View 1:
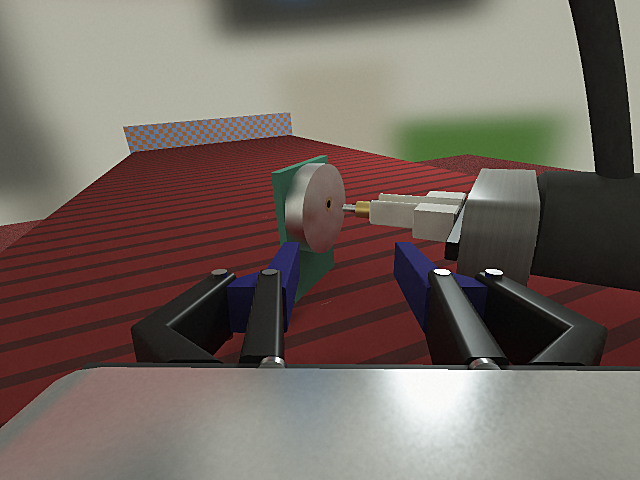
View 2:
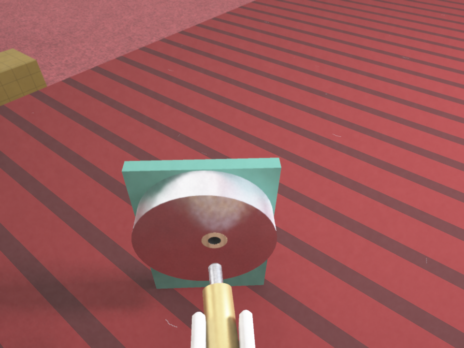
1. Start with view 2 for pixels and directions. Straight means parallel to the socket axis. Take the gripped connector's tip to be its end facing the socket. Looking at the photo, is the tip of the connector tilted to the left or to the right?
To the left.

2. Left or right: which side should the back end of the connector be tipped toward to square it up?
Left

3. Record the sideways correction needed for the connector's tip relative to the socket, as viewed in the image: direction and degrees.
Right, 5°

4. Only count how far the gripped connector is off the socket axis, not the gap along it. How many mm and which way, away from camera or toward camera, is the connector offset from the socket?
2 mm away from the camera.

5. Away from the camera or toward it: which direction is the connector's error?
Away from the camera.
